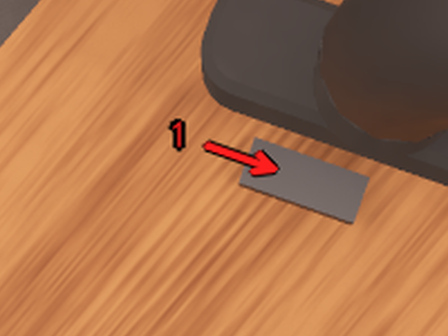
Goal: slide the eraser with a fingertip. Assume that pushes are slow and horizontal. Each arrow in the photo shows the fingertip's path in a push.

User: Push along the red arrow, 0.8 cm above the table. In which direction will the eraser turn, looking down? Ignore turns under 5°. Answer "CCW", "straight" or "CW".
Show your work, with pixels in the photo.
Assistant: The push goes from [207, 145] to [273, 168].
In the photo, it goes mostly right.
The center of mass is at [303, 181].
The push's line passes through the center of mass.
Pushing right, through the center of mass, slides it with almost no turn.
Answer: straight
